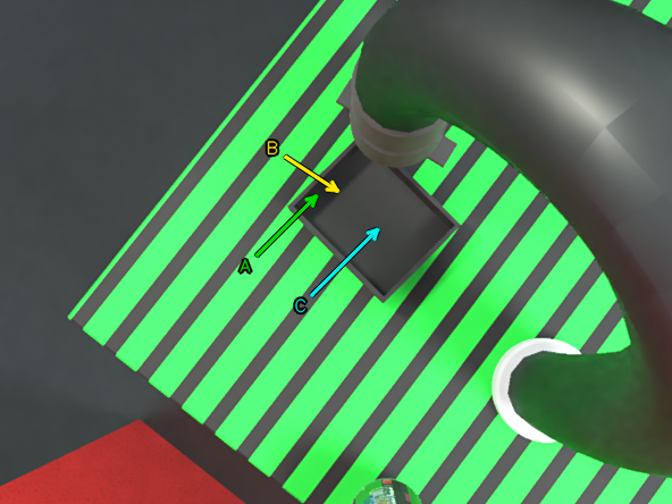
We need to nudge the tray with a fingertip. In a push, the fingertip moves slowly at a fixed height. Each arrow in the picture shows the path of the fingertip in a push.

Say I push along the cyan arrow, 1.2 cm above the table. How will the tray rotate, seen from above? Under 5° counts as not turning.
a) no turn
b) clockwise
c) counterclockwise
c
